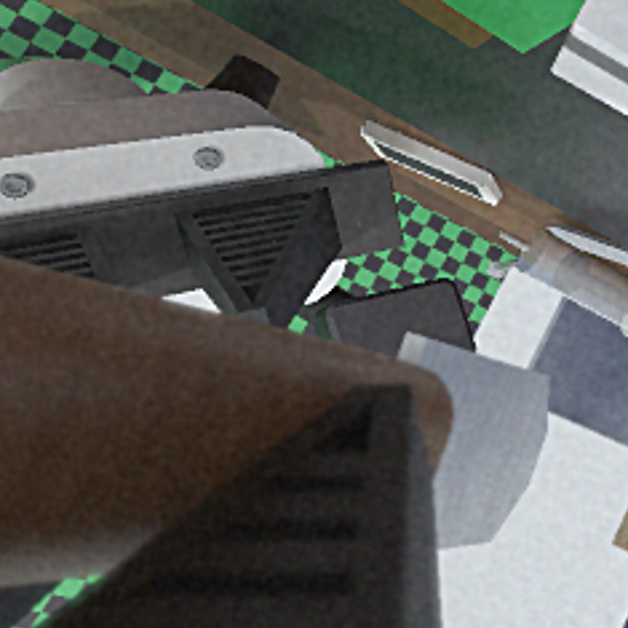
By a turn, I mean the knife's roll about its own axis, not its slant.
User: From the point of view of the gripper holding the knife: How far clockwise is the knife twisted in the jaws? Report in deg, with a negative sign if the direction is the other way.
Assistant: +16
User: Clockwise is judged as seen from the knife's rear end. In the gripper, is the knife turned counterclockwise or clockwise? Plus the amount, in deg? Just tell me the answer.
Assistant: clockwise, 16 degrees
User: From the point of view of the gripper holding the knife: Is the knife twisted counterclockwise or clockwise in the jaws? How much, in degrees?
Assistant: clockwise, 16 degrees
